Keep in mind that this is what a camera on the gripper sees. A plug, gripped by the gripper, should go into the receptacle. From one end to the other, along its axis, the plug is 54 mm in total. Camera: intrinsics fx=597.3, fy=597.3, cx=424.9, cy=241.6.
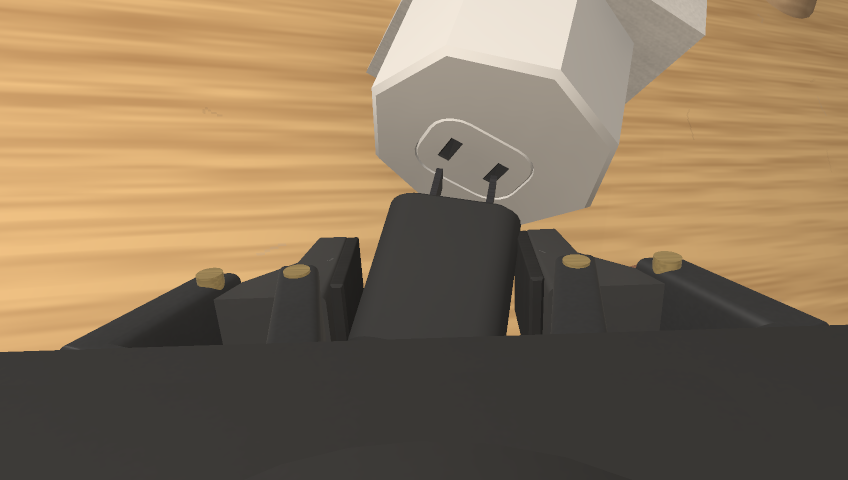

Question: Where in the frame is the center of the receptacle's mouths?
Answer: (473, 161)

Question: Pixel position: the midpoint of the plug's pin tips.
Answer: (466, 180)

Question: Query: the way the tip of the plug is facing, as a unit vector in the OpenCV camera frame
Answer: [0.20, -0.78, 0.60]

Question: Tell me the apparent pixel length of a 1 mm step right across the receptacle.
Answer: 4.2

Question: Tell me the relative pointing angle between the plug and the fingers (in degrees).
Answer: 31

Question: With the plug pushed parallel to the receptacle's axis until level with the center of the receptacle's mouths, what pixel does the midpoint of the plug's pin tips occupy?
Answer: (471, 163)

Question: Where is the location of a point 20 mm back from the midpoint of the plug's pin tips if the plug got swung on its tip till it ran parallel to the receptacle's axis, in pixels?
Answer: (444, 249)

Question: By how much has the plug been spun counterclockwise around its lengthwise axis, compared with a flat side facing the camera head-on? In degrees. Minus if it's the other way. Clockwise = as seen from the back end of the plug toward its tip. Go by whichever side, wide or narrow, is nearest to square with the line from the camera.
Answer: +6

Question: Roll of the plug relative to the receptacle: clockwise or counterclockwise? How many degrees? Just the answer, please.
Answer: 26° counterclockwise

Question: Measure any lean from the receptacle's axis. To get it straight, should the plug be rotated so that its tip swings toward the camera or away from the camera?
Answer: Toward the camera

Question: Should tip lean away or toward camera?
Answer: toward

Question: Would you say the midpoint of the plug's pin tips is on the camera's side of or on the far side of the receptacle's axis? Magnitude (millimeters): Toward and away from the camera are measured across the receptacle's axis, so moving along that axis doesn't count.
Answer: 0.8 mm to the far side

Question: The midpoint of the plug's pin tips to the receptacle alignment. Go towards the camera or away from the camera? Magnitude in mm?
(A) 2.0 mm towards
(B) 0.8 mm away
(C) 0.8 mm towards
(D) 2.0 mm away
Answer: C

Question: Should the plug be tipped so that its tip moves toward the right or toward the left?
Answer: Its tip should move toward the right.
